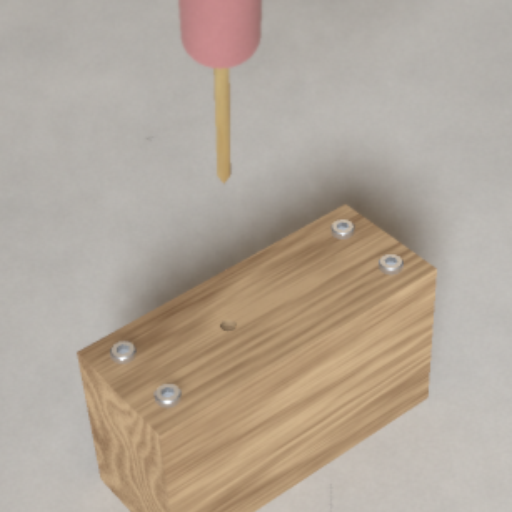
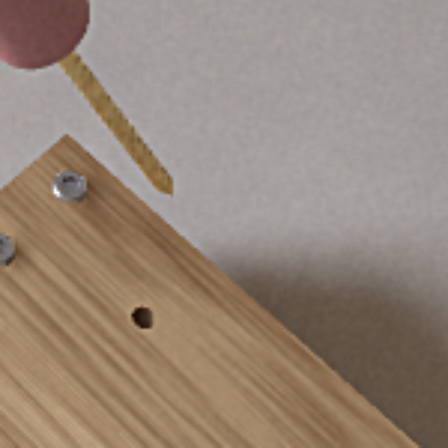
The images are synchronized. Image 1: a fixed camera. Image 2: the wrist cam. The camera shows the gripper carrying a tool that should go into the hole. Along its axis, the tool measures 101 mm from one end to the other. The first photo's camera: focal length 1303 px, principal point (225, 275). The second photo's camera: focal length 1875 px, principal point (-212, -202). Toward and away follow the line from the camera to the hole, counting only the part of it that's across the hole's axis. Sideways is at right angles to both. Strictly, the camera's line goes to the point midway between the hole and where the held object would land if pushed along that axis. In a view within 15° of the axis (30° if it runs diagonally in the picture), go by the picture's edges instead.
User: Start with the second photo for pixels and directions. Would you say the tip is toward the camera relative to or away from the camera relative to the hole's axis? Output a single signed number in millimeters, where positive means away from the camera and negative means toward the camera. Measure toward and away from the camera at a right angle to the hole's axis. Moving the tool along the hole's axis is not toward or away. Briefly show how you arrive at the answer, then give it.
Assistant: The second photo: tip at (171, 193), hole at (143, 317)
The first photo: tip at (224, 182), hole at (228, 325)
Let g be the gap along the axis, d the offset away from the second photo's camera, and s the offset to the right in the second photo
s ≈ -1.0 mm
In the second photo it looks 12.6 mm out along the axis: 0.46 g + 0.89 d = 12.6
In the first photo it looks 21.0 mm out along the axis: 0.72 g + 0.34 d + 0.61 s = 21.0
Solving: g = 30.9 mm, d = -1.8 mm
Answer: -1.8
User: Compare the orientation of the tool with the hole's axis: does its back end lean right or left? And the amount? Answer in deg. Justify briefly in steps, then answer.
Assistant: Tip at (171, 193)
30 mm back along its center line: (75, 68)
If it were straight, that would be at (221, 29)
The difference has a component of 127.5 px left
At about 11.37 px/mm, that's 127.5 / 11.37 = 11.2 mm
Its back end leans asin(11.2 / 30) = 22° that way, so its tip points right
Answer: Left, 22°
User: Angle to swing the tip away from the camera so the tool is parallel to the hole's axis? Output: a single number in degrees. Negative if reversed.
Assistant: -14
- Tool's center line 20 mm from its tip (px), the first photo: (222, 116)
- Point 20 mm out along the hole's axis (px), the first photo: (221, 232)
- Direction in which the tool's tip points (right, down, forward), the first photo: [0.01, 0.38, 0.93]
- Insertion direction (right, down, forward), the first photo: [0.06, 0.74, 0.67]
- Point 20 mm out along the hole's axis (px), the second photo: (169, 234)
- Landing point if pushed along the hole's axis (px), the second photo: (131, 327)
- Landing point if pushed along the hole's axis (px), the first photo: (234, 332)
